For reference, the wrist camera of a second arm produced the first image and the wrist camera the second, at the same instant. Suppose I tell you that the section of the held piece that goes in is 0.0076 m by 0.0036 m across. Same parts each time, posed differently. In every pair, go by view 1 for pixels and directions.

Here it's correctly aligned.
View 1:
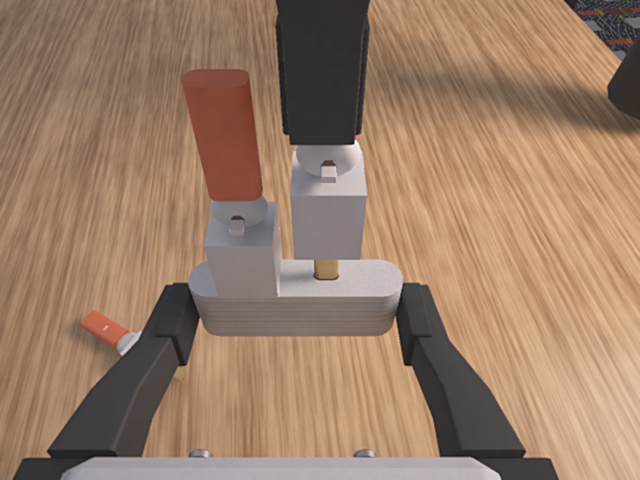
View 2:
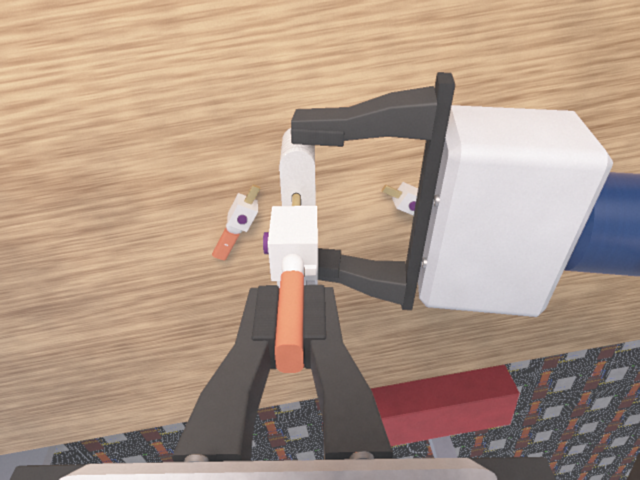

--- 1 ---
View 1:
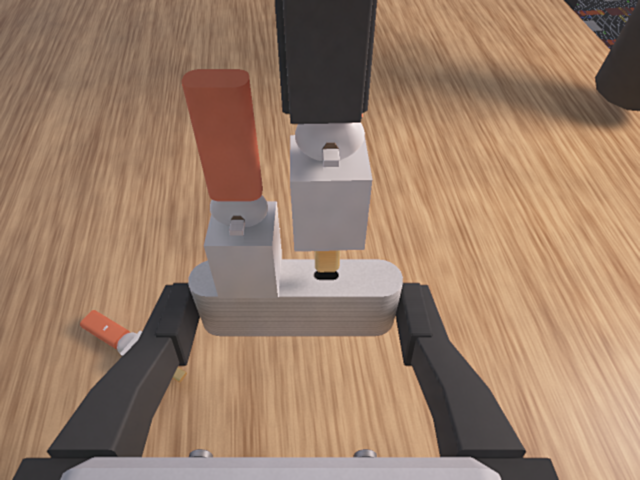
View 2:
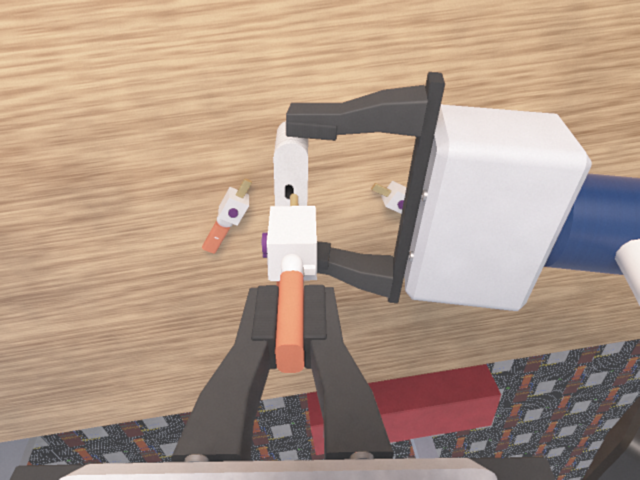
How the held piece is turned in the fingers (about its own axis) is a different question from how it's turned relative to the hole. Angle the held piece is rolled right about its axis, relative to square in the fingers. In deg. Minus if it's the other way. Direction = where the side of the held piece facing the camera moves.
0

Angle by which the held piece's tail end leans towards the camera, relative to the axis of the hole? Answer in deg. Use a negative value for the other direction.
0

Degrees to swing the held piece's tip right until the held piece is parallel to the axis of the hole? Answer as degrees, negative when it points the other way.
0

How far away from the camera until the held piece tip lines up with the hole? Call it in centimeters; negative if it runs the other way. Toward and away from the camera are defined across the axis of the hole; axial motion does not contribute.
0.26
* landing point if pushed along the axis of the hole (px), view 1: (326, 281)
